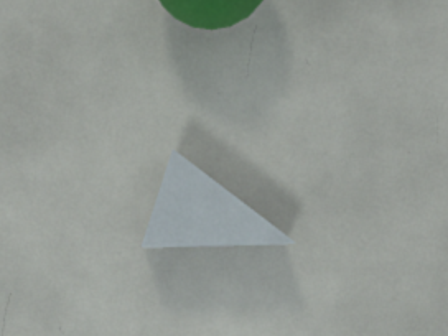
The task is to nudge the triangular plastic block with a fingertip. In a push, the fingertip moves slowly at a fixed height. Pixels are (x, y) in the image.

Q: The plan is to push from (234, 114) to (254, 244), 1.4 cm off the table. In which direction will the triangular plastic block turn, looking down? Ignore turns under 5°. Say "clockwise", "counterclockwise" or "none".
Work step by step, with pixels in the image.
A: In the image, it goes mostly down.
The center of mass is at (202, 215).
The push's line passes right of the center of mass.
Pushing down, right of the center of mass, turns it clockwise.
Answer: clockwise
